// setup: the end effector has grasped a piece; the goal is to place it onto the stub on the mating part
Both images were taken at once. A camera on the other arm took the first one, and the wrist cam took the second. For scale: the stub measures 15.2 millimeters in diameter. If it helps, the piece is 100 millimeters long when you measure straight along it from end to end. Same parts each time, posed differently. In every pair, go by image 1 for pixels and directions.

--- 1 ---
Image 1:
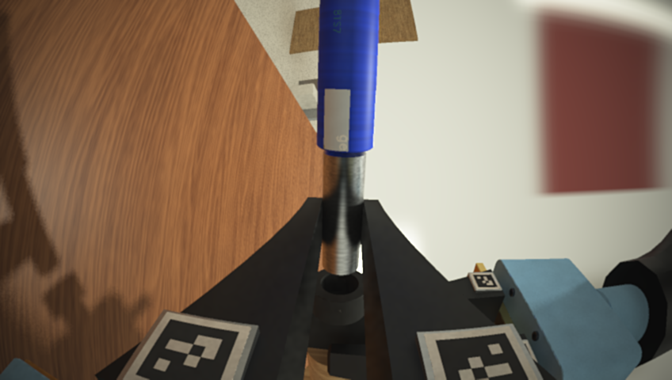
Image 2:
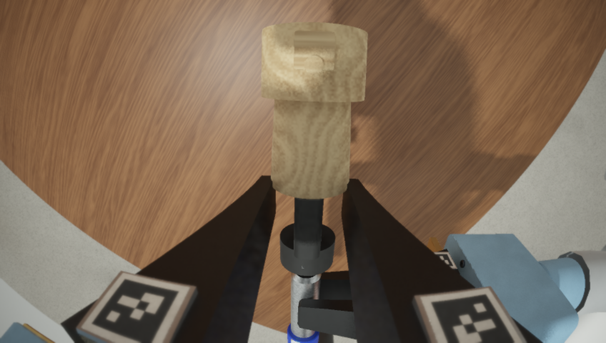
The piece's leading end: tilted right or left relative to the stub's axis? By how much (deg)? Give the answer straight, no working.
0°
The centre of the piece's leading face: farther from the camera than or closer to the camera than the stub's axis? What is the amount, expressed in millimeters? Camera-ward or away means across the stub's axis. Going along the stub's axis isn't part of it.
0.0 mm
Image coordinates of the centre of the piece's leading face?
(339, 282)
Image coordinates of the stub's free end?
(340, 267)
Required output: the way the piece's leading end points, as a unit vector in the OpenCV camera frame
[0.03, -0.94, -0.35]

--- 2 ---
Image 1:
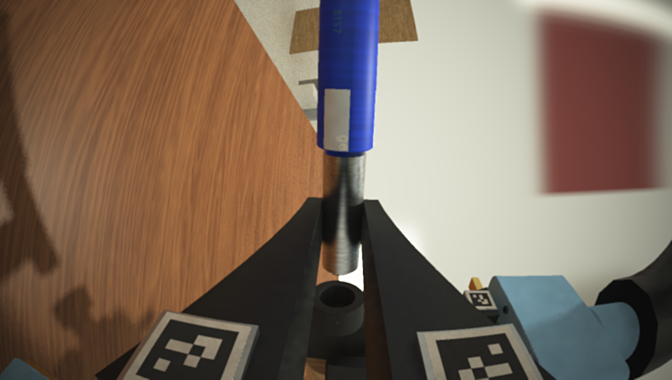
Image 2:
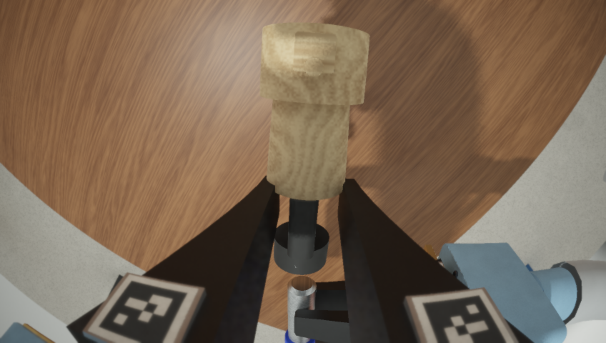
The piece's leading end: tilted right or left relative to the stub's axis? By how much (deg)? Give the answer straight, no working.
0°
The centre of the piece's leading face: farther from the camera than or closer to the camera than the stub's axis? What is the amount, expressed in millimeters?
1.4 mm farther
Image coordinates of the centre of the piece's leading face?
(337, 295)
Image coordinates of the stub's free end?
(340, 267)
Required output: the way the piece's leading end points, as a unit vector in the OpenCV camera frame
[0.03, -0.95, -0.32]

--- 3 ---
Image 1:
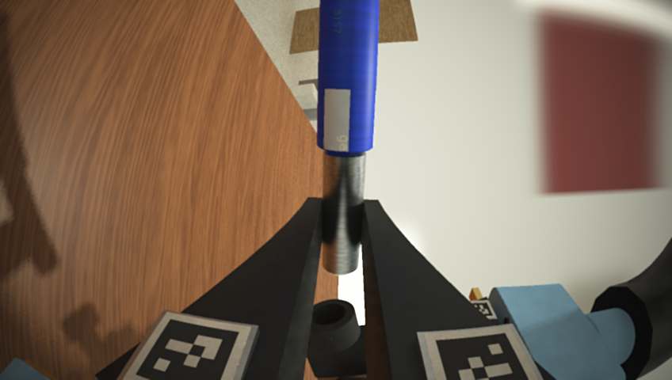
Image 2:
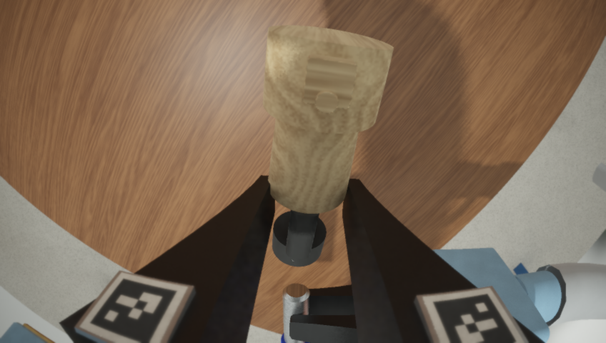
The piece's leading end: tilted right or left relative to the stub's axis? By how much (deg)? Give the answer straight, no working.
14° left
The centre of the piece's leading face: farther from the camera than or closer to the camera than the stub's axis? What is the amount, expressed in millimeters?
0.5 mm farther
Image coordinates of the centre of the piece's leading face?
(328, 313)
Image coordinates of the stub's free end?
(340, 267)
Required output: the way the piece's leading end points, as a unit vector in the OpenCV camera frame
[-0.22, -0.95, -0.22]

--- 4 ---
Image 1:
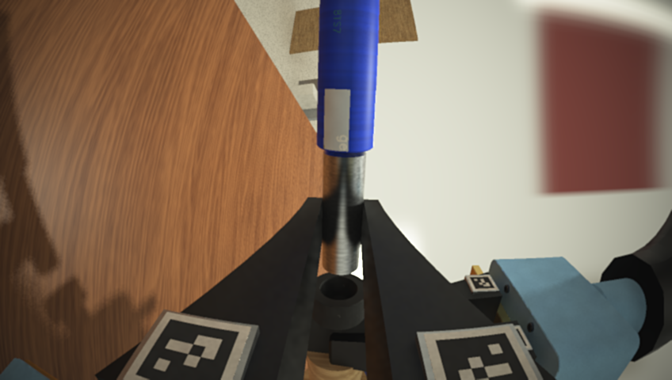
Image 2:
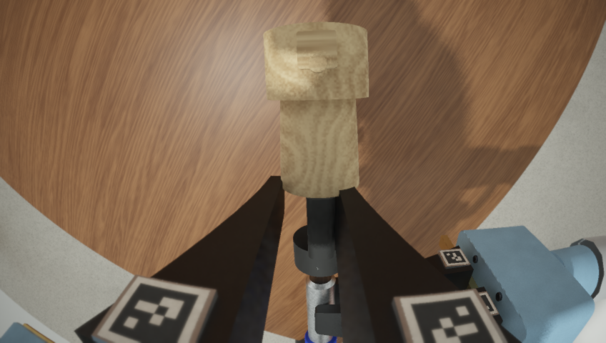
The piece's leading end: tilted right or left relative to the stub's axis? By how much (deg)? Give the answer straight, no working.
0°
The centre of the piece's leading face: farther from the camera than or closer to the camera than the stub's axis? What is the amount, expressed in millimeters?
0.3 mm closer
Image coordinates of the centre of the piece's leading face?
(338, 287)
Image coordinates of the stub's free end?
(340, 267)
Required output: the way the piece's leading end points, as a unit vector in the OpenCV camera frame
[0.03, -0.94, -0.35]

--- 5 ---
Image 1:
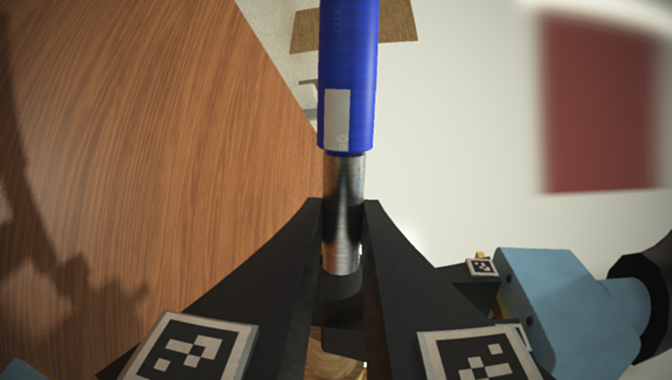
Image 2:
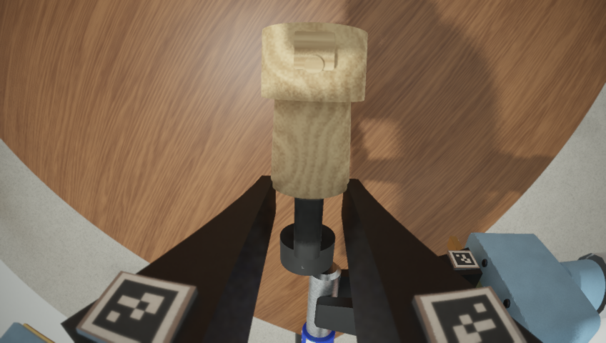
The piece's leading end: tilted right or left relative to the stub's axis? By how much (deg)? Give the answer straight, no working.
0°
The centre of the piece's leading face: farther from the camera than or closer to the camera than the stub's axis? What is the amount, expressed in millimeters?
9.6 mm farther
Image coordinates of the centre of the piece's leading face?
(335, 258)
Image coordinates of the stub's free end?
(340, 267)
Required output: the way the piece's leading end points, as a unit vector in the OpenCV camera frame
[0.03, -0.94, -0.35]
